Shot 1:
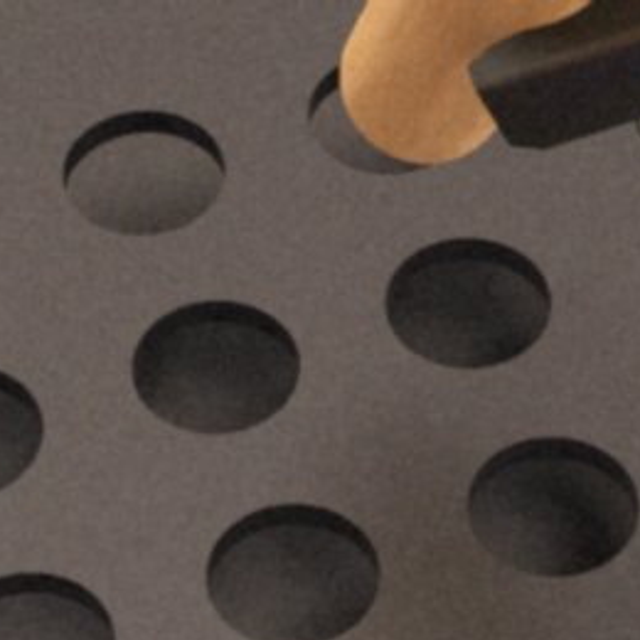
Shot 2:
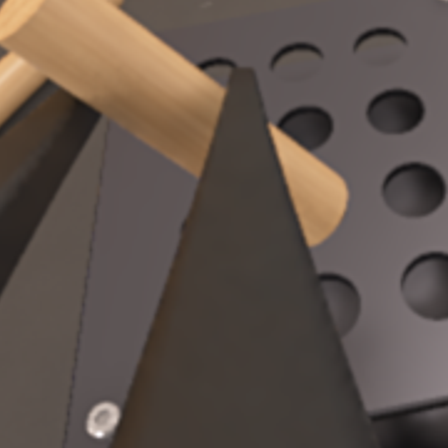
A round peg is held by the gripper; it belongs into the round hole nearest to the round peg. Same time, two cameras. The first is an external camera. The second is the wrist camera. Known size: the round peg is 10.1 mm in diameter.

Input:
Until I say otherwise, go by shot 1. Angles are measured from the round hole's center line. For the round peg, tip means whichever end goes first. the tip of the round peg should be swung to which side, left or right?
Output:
right
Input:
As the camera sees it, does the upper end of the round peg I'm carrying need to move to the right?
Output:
No
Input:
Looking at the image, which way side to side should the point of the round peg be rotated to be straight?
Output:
Right
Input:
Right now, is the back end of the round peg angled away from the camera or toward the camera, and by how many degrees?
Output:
Toward the camera, 30 degrees
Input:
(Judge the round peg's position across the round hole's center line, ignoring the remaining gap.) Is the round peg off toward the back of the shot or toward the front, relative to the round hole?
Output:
Toward the back
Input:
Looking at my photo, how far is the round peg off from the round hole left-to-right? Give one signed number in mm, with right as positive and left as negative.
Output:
-3 mm
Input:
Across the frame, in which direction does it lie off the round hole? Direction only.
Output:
left
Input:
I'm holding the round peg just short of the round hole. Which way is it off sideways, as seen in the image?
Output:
Left.
